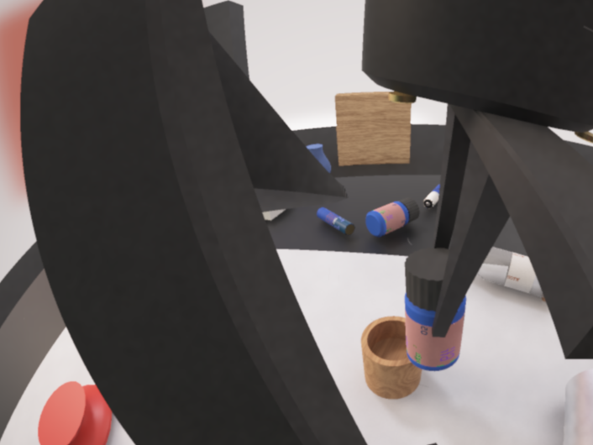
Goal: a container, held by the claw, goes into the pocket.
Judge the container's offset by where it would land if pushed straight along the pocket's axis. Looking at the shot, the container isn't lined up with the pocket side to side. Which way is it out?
Right

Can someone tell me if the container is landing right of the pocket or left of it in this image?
It's landing right of it.

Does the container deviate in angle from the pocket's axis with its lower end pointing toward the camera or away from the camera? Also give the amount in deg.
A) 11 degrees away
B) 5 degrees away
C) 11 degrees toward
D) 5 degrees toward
D

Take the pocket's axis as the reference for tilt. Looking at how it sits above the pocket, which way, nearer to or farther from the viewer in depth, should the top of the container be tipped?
Toward the viewer

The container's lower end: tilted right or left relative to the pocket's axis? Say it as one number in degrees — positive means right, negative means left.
4

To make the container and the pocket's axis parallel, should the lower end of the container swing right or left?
left

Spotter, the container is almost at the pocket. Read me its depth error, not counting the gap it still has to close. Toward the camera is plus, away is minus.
+8.5 mm
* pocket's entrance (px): [393, 339]
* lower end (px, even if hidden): [433, 353]
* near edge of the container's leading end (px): [432, 370]
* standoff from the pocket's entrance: 3.2 mm
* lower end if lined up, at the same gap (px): [393, 334]
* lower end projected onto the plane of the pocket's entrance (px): [432, 358]
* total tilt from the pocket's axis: 6 degrees
